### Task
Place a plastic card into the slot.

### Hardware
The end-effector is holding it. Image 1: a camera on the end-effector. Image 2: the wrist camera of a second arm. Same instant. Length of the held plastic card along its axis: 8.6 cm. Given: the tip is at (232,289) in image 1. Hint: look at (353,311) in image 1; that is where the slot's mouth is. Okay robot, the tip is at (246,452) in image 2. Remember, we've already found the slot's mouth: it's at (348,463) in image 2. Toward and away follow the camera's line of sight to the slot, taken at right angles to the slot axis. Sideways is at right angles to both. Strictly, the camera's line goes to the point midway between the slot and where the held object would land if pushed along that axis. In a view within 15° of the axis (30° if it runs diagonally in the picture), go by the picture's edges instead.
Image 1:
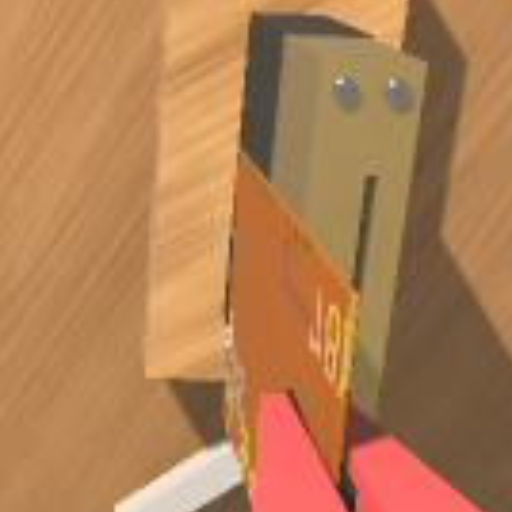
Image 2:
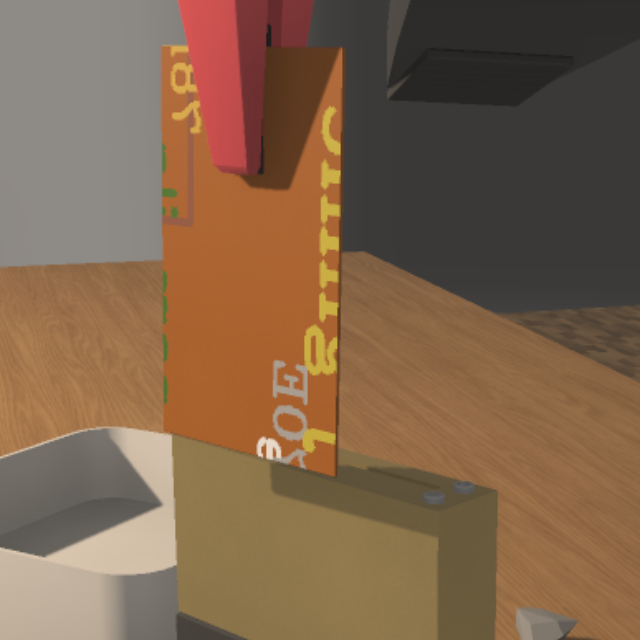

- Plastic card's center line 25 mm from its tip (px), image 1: (253,334)
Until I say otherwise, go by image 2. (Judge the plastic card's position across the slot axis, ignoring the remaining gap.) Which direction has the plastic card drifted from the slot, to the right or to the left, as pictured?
It has drifted to the left.
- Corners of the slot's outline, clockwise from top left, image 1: (366,176), (377,177), (342,435), (331,434)
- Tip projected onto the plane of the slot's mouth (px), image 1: (229,279)
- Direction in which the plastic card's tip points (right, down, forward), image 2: [-0.03, 0.98, 0.21]
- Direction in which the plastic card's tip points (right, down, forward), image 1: [-0.02, -0.37, 0.93]
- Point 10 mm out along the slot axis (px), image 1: (364,328)
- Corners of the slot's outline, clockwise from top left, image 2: (264,441), (271,440), (441,486), (434,488)
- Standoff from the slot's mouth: 7 mm
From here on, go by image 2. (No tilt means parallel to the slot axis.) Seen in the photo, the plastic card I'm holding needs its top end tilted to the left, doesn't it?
Yes
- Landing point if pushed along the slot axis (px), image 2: (247,482)
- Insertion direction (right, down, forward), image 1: [0.02, -0.37, 0.93]
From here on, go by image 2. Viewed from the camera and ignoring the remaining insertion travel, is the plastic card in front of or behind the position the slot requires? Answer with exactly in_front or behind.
in_front
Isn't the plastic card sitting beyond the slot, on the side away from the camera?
No
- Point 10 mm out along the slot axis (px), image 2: (347,421)
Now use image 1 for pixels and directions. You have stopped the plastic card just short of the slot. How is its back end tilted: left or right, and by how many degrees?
Right, 2°
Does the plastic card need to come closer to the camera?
No.
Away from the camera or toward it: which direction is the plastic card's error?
Toward the camera.
